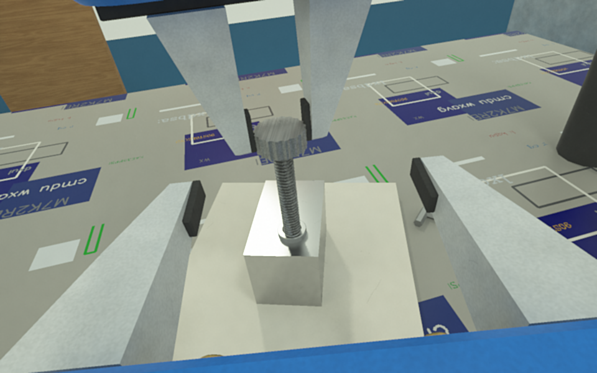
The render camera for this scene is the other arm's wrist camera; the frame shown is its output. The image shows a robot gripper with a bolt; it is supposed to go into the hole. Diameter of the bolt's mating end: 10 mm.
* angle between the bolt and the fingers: 0.0°

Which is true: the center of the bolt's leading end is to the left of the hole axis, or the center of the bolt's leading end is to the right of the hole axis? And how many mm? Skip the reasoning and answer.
right, 0.2 mm
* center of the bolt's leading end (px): (292, 231)
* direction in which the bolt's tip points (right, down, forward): [0.07, 0.79, 0.61]
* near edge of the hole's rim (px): (292, 235)

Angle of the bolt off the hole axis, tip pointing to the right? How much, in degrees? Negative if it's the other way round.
0.0
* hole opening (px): (291, 228)
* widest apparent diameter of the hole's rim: 20 px
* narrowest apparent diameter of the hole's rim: 14 px
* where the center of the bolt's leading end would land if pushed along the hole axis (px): (292, 231)
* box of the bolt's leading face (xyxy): [283, 225, 300, 237]
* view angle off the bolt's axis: 45.5°

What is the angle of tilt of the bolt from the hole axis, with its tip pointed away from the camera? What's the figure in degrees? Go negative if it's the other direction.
0.0
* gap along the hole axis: 0.2 mm

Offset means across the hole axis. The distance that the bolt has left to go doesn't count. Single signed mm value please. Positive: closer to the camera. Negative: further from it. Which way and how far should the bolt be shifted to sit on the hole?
-2.6

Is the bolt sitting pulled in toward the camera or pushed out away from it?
Pulled in toward the camera, 2.6 mm.
